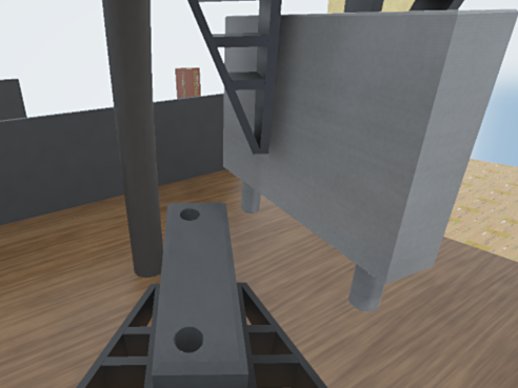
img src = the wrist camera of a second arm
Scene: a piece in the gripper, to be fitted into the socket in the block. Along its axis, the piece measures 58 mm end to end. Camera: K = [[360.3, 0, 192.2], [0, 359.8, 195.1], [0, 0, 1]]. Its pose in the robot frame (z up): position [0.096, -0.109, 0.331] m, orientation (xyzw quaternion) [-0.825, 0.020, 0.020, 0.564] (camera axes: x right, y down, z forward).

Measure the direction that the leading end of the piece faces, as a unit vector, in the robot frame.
[-0.03, 0.09, -1.00]

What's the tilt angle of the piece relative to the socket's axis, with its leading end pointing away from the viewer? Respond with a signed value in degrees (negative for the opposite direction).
-7.8

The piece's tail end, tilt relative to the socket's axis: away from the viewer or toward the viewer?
Away

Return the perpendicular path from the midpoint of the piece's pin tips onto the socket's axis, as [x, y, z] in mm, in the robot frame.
[-29.5, 0.7, 1.1]

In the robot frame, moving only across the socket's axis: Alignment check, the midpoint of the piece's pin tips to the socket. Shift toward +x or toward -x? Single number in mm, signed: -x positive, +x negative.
29.5

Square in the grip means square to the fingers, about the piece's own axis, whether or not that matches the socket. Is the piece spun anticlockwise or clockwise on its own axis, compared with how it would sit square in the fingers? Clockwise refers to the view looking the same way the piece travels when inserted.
Anticlockwise

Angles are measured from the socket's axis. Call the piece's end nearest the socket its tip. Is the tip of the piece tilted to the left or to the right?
The tip is tilted to the right.

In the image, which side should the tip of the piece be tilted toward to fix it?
Left

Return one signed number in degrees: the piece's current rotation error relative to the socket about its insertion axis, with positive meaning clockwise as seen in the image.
-23.0
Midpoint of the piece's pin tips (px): [295, 247]
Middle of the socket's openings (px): [189, 264]
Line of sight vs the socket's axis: 44.6 deg
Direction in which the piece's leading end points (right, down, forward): [0.03, 0.89, 0.45]
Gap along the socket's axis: 6.3 mm
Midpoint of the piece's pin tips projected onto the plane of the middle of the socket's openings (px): [292, 263]
